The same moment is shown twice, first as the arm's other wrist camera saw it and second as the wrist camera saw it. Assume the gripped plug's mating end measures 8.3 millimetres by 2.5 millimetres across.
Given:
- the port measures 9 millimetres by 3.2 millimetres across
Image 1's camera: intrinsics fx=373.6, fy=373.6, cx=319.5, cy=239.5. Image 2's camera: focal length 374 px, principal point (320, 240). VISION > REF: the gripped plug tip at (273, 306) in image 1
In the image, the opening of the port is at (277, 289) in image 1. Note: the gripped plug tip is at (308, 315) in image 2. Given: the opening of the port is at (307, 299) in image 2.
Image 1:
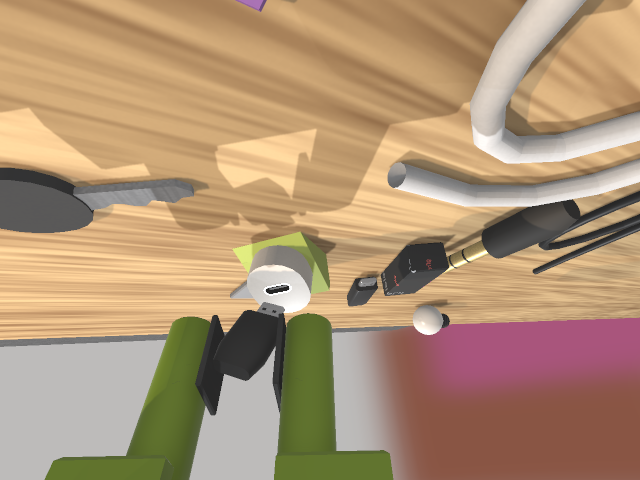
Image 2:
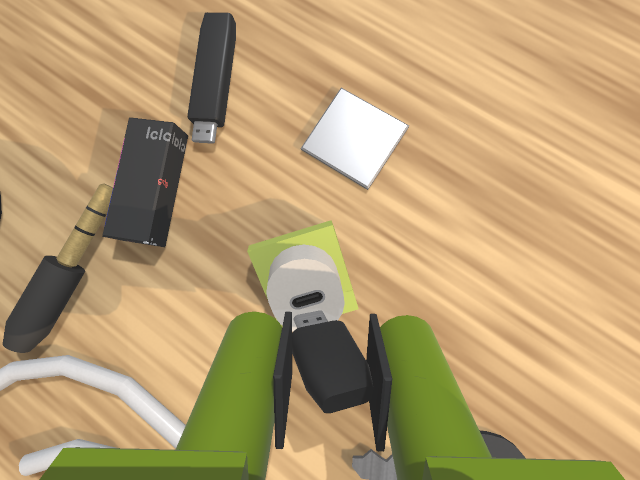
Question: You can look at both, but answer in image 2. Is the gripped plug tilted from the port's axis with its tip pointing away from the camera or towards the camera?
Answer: Towards
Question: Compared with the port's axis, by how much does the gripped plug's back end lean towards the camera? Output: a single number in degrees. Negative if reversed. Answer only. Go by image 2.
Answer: -8
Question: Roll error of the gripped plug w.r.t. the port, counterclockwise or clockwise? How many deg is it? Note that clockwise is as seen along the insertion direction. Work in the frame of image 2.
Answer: 18° clockwise
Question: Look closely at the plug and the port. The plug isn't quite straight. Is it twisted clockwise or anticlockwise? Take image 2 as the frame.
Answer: clockwise
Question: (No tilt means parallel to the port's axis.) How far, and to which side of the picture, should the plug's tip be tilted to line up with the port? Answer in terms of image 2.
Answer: 16° to the right
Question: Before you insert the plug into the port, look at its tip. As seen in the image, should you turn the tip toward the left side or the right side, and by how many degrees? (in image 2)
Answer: The right side, 16 degrees
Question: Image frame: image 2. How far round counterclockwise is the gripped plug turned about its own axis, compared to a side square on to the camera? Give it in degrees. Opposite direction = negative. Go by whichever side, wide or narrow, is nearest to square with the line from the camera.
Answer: -21
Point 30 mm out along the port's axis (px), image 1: (262, 366)
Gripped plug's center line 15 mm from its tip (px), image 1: (252, 338)
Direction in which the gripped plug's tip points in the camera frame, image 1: [0.34, -0.51, 0.79]
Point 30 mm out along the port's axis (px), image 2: (310, 374)
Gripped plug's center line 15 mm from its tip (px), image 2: (328, 356)
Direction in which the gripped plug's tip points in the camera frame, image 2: [-0.33, -0.47, 0.82]
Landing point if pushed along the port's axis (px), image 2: (307, 300)
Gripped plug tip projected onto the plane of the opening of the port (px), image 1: (277, 289)
